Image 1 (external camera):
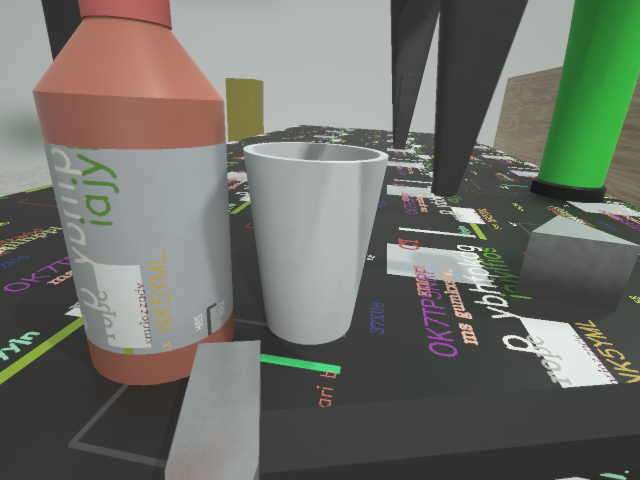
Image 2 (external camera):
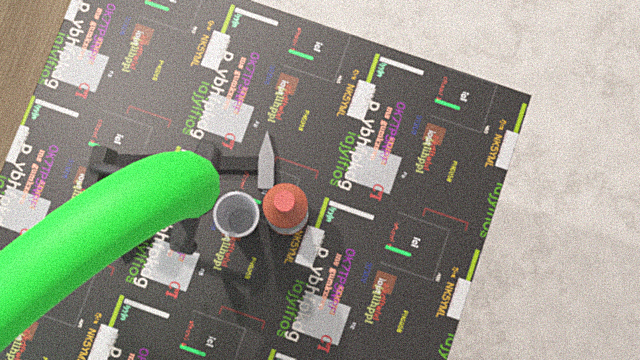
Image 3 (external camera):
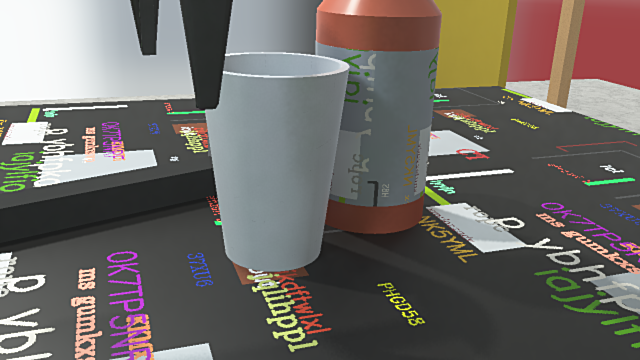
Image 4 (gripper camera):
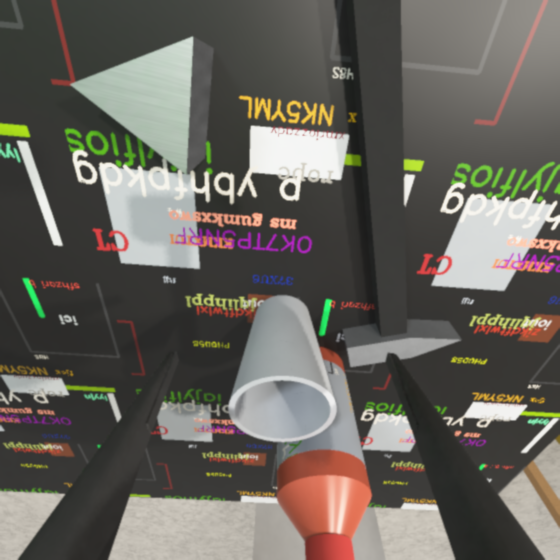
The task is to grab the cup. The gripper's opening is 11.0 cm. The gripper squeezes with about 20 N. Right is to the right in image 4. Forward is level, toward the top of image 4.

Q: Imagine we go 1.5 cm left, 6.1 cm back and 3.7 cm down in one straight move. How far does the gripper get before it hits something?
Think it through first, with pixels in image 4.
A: Path of the gripper's tip: (281, 356) to (262, 376)
Height above the table: 8.5 cm to 4.8 cm
Nothing is in the way.
Answer: All the way
